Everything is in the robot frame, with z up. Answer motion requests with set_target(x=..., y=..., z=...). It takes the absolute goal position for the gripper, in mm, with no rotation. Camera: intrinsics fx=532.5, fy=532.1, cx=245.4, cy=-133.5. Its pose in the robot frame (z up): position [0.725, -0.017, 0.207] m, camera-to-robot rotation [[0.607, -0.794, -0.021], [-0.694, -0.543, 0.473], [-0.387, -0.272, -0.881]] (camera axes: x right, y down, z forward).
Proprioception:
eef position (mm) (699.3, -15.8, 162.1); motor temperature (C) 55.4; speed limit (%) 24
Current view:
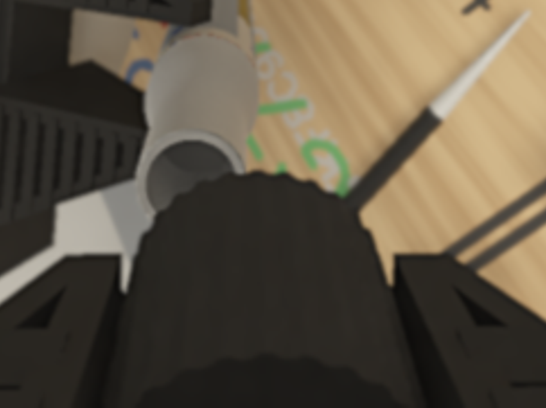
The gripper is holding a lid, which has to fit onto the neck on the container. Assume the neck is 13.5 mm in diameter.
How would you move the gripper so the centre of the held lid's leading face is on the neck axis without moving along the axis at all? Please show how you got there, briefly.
Now at (699.3, -15.8, 162.1)
Move by (-8.5, 2.0, 1.2)
x: 699.3 - 8.5 = 690.8
y: -15.8 + 2.0 = -13.8
z: 162.1 + 1.2 = 163.3
So: set_target(x=690.8, y=-13.8, z=163.3)
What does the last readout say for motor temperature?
55.4 C
